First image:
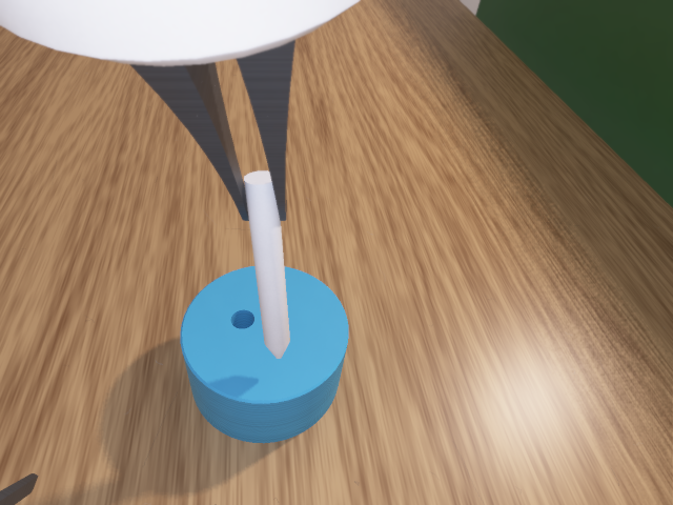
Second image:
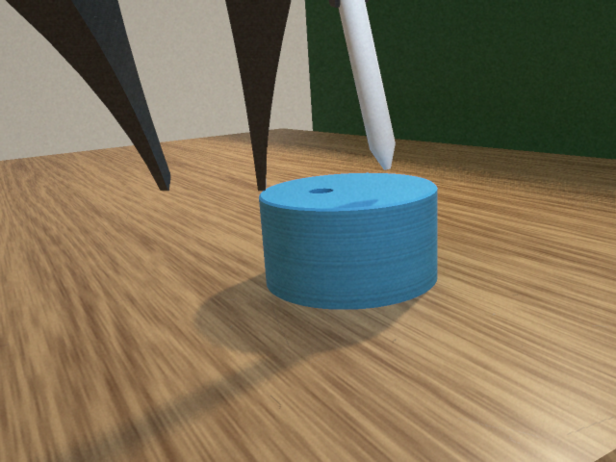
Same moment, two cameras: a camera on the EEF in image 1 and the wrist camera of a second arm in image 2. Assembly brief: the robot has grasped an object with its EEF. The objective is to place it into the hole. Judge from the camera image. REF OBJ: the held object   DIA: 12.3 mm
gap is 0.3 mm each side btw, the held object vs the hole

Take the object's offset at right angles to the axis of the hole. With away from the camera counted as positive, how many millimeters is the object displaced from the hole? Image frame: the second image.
-17.1 mm
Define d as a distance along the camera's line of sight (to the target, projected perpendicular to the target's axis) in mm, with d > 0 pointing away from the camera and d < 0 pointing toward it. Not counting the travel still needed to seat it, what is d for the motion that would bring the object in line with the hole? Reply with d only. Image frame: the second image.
17.1
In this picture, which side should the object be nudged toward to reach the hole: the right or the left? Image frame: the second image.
It should be nudged toward the left.
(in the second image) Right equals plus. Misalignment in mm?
33.0 mm
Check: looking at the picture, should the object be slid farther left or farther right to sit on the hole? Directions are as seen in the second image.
Farther left
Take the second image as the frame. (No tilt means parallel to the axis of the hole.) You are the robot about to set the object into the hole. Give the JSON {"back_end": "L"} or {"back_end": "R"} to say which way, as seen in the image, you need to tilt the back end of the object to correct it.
{"back_end": "R"}
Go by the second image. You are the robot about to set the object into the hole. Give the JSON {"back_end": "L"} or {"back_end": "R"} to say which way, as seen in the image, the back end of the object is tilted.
{"back_end": "L"}
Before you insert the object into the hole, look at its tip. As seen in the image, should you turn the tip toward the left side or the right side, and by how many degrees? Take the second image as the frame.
The left side, 10 degrees
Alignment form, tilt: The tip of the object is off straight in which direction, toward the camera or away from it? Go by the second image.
The tip is off straight by 7° toward the camera.
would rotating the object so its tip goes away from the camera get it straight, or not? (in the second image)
yes
